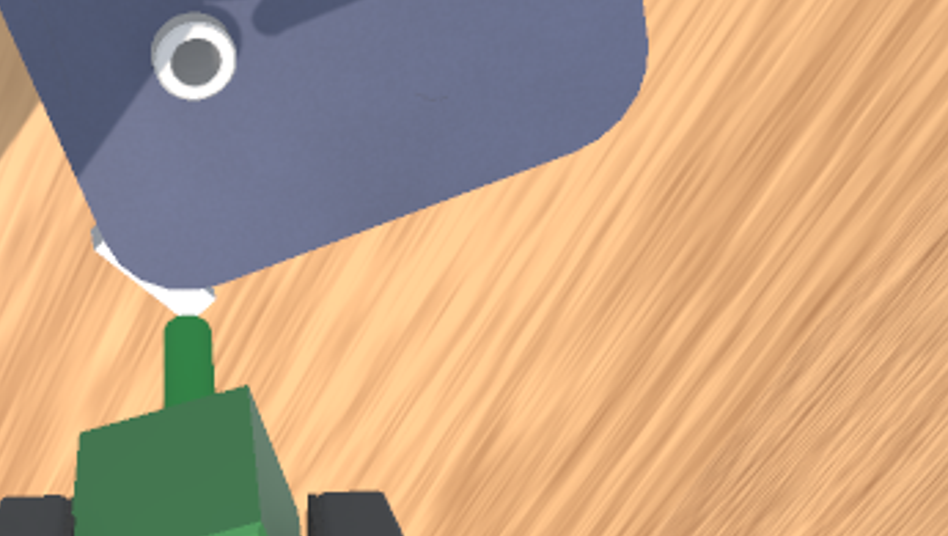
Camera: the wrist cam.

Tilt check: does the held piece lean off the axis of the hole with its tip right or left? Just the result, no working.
right
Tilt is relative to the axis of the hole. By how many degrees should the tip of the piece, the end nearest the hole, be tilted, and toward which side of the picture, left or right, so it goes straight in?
7° to the left
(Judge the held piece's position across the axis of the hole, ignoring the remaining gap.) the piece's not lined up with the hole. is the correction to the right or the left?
to the right
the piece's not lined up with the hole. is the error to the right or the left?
to the left
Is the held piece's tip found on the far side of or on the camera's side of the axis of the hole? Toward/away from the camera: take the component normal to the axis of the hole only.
far side
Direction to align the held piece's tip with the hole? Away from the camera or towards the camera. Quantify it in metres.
0.0095 m towards
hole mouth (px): (196, 62)
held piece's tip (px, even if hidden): (187, 331)
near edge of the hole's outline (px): (189, 40)
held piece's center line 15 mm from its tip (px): (190, 433)
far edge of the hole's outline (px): (203, 84)
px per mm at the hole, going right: 8.5
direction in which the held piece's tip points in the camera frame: [-0.04, -0.51, 0.86]
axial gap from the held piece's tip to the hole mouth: 0.0379 m
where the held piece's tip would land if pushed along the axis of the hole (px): (141, 156)
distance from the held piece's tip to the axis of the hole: 0.0137 m
